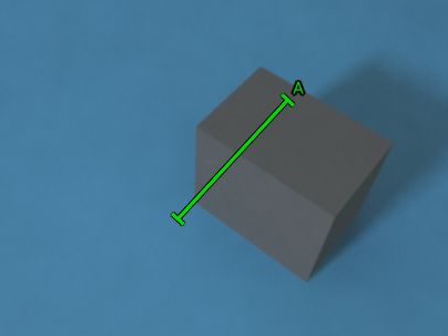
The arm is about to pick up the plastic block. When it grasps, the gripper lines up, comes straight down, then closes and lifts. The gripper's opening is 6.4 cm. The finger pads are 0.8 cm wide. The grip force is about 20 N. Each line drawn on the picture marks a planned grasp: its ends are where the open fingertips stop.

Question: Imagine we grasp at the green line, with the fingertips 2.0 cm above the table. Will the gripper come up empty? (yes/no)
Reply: no
